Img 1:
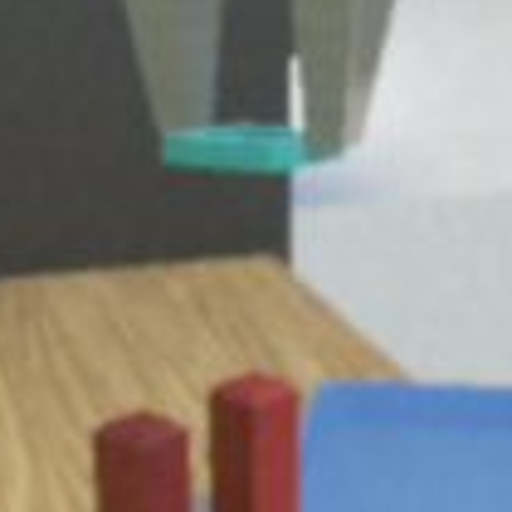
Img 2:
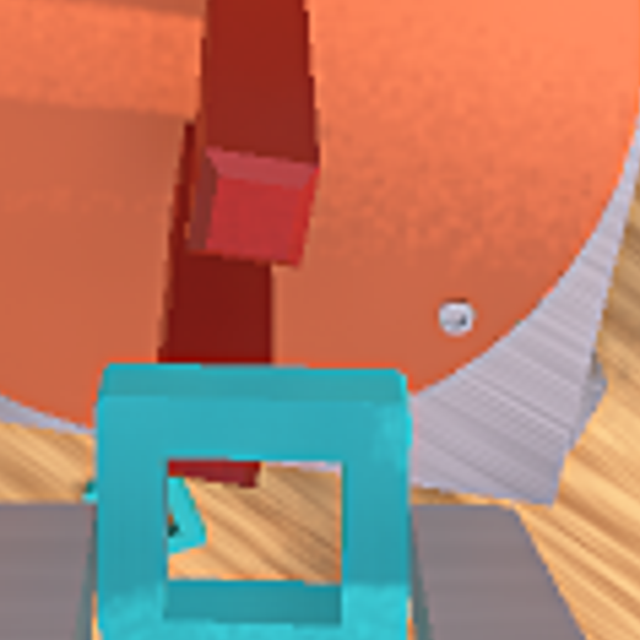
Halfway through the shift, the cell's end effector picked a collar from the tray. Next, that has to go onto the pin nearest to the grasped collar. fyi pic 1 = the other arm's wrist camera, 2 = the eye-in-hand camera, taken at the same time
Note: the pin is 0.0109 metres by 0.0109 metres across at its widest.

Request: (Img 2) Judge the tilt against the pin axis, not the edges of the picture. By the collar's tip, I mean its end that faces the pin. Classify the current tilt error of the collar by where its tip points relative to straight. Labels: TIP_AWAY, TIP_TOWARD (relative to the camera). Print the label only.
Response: TIP_AWAY
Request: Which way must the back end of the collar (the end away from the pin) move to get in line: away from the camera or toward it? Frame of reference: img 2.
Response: Away from the camera
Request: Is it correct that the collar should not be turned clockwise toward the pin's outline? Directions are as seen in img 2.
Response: No
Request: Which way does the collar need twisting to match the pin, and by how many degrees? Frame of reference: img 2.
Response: Clockwise, 10°
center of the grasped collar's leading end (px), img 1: (255, 160)
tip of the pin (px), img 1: (253, 380)
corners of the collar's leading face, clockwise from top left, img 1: (160, 162), (239, 150), (348, 158), (273, 172)
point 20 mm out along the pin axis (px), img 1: (253, 262)
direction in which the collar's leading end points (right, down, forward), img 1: [0.01, 0.95, 0.31]
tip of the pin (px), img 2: (252, 218)
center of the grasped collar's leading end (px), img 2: (254, 501)
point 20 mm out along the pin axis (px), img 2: (252, 358)
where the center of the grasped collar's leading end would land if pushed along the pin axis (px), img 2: (254, 213)
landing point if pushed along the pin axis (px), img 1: (256, 379)
